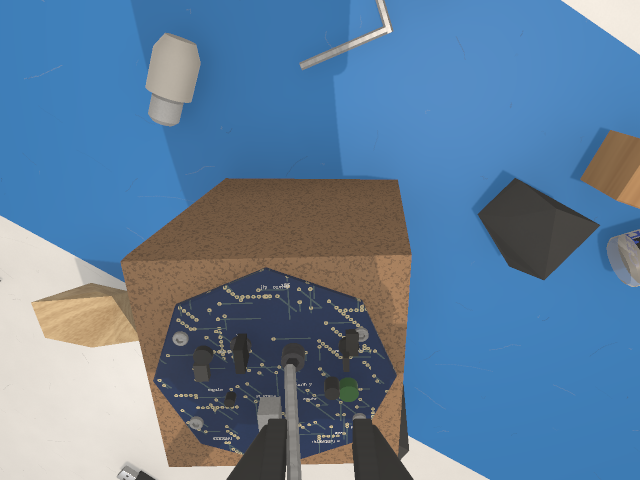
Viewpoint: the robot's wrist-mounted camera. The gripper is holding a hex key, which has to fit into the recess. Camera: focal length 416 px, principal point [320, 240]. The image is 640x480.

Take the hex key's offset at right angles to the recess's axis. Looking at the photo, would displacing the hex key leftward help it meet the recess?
No
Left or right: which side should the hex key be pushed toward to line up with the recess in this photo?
right
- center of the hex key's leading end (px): [289, 367]
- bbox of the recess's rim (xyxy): [286, 357, 299, 367]
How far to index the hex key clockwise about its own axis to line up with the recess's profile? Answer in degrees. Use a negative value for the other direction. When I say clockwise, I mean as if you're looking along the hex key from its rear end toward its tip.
-1
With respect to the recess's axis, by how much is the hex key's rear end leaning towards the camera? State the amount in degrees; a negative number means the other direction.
-7
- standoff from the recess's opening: 0.4 mm
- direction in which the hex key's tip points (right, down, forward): [-0.09, -0.50, 0.86]
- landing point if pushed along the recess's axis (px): [289, 366]
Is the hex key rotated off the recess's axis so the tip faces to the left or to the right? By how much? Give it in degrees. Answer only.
left, 6 degrees
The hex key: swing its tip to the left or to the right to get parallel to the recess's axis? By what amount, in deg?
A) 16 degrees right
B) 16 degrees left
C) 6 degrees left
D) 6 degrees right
D
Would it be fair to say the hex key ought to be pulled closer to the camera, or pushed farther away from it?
pulled
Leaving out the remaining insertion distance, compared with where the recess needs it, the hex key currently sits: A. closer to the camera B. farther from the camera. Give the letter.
B
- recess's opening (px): [292, 362]
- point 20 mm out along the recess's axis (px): [288, 410]
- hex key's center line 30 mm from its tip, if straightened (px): [282, 445]
